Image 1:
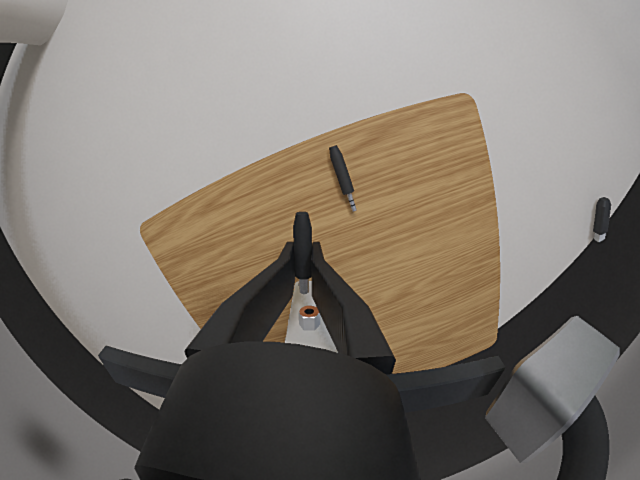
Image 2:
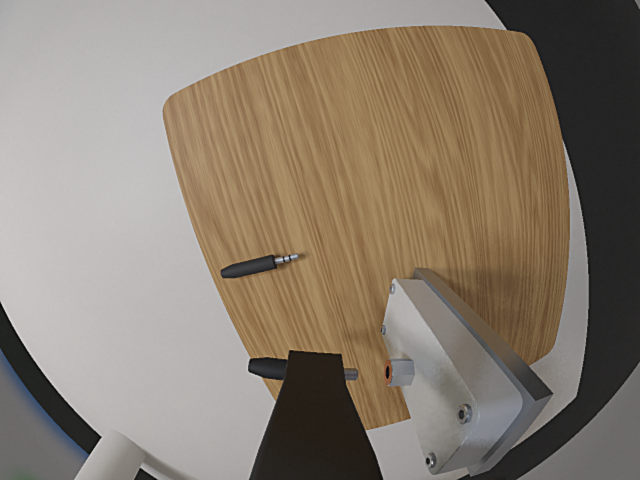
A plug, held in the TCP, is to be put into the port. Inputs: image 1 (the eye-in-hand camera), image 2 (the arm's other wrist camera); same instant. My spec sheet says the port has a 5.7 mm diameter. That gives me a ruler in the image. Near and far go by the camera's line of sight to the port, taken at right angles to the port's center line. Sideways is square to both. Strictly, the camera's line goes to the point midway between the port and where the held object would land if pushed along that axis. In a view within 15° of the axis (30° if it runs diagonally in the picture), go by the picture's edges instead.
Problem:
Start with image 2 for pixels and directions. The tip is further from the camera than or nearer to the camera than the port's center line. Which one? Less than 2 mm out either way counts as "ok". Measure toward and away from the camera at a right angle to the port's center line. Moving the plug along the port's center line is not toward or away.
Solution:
further

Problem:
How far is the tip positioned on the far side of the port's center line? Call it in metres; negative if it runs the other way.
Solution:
0.0027

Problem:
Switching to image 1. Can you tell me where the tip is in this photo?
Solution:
(304, 292)

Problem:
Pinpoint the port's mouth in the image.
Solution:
(309, 311)

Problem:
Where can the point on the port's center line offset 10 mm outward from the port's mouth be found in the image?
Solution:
(308, 297)

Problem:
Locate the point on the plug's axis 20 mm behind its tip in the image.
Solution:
(303, 259)

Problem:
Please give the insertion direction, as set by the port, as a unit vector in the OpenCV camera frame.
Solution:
[0.00, 0.92, 0.38]

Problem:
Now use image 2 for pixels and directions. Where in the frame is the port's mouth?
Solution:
(387, 372)

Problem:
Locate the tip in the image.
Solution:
(357, 374)

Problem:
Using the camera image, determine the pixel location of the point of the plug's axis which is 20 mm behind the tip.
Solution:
(309, 372)

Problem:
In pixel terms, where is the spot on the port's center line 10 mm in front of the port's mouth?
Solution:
(364, 372)

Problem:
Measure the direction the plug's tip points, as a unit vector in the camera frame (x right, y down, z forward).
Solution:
[1.00, 0.09, 0.02]

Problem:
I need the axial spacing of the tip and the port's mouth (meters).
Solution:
0.0123 m

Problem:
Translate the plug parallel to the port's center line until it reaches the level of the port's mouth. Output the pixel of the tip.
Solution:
(385, 374)

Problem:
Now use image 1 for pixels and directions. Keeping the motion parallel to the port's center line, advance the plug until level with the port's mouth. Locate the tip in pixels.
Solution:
(305, 309)

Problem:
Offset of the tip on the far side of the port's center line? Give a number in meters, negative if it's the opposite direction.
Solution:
0.0016

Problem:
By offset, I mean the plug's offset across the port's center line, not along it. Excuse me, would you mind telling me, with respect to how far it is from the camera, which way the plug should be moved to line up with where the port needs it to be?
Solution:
Nearer the camera

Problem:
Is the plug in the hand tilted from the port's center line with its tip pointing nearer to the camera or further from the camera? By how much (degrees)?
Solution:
0°
